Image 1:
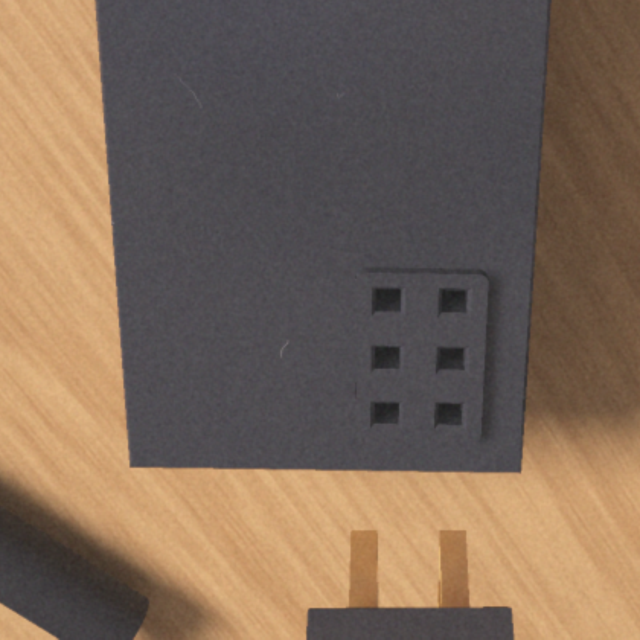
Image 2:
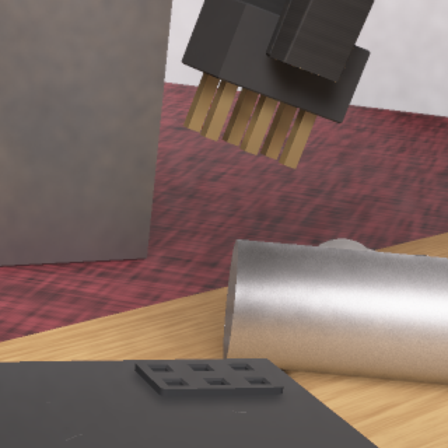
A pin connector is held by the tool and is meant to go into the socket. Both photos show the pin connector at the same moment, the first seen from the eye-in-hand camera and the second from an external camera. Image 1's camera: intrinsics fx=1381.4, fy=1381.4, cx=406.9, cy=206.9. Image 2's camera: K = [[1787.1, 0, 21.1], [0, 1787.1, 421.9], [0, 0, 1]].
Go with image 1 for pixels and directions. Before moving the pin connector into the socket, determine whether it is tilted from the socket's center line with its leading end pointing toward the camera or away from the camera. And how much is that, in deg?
17 degrees toward

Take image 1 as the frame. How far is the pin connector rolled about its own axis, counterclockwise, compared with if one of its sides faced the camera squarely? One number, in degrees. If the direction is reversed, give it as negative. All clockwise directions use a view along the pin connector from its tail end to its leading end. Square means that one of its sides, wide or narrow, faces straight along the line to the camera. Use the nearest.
-1

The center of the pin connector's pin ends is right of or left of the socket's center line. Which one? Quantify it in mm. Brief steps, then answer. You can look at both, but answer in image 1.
Leading end at (408, 589), socket at (420, 360)
Gap along the axis ≈ 42.4 mm
Pushed straight in, it lands at (407, 361)
Its miss has a component of 13.0 px left
Scale that way ≈ 8.15 px/mm
Offset = 13.0 / 8.15 = 1.6 mm
=> 1.6 mm left

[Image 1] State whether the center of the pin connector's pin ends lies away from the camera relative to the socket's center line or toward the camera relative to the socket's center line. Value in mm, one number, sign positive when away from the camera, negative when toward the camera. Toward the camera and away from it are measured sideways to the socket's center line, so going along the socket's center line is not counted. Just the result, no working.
0.1
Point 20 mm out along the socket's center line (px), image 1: (422, 453)
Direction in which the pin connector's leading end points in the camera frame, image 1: [-0.01, -0.65, 0.76]
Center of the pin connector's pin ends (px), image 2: (239, 147)
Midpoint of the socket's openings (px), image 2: (208, 374)
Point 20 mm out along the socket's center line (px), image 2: (220, 269)
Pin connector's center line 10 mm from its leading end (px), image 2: (260, 92)
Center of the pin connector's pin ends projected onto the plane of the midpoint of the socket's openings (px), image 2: (212, 377)

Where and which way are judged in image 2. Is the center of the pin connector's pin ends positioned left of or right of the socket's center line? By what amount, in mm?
0.7 mm right

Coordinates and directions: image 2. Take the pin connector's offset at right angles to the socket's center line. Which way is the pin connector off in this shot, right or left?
It's off to the right.

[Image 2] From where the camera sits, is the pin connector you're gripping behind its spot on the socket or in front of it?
In front

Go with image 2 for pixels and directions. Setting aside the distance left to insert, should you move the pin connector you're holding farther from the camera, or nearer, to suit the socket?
Farther
